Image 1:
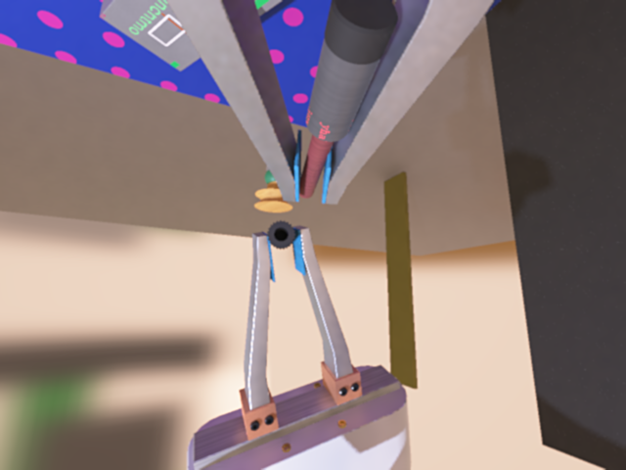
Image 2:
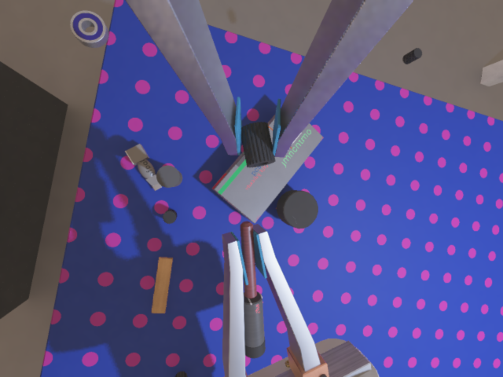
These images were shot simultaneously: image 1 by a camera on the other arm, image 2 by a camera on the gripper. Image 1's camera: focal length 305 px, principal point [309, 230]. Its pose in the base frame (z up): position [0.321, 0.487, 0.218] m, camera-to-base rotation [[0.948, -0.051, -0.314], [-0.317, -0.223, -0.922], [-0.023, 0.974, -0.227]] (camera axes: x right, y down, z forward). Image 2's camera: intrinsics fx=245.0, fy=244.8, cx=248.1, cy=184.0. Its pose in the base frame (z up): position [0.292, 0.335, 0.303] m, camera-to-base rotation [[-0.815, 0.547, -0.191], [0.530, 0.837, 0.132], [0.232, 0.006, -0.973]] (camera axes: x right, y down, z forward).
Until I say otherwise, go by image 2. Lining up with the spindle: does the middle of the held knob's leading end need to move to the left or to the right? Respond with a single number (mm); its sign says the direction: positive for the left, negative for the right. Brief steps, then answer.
Leading end at [261, 164], spindle at [246, 222]
Gap along the axis ≈ 31.9 mm
Pushed straight on, it lands at [264, 225]
Its miss has a component of 17.7 px to the right
Scale that way ≈ 1.87 px/mm
Offset = 17.7 / 1.87 = 9.5 mm
Final answer: 9.5

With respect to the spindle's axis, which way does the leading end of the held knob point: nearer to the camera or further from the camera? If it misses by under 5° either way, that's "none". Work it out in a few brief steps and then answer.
If it were straight, the held knob would be seen about 86° from end-on
It's seen about 99° from end-on
Its rear end leans 99 - 86 = 13° further from the camera, so its leading end points nearer to the camera
Final answer: Nearer

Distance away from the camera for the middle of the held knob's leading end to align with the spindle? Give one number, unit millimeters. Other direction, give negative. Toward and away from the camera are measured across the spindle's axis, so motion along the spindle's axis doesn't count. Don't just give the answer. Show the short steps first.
Image 2: leading end at [261, 164], spindle at [246, 222]
Image 1: leading end at [281, 234], spindle at [305, 192]
Let g be the gap along the axis, d the offset away from image 2's camera, and s the offset to the right in image 2
s ≈ 9.5 mm
In image 2 it looks 28.3 mm out along the axis: 0.95 g + 0.3 d - 0.01 s = 28.3
In image 1 it looks 24.3 mm out along the axis: 0.48 g - 0.76 d + 0.44 s = 24.3
Solving: g = 31.9 mm, d = -6.3 mm
Final answer: 6.3

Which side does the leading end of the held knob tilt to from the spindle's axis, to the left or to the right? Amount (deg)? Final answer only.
8° right
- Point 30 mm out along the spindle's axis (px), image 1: [296, 218]
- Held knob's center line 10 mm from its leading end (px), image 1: [281, 235]
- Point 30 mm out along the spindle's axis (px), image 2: [242, 167]
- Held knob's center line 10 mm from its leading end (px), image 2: [257, 144]
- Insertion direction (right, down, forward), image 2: [0.06, 0.99, 0.15]
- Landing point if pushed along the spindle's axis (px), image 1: [287, 209]

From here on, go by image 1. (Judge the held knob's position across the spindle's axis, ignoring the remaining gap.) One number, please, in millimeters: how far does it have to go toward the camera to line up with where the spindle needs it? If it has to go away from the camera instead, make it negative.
-10.0 mm

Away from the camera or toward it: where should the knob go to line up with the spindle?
Away from it

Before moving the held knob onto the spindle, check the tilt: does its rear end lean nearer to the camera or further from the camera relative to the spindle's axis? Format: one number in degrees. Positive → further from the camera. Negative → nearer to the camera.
16

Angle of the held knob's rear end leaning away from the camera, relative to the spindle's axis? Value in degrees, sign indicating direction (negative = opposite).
16
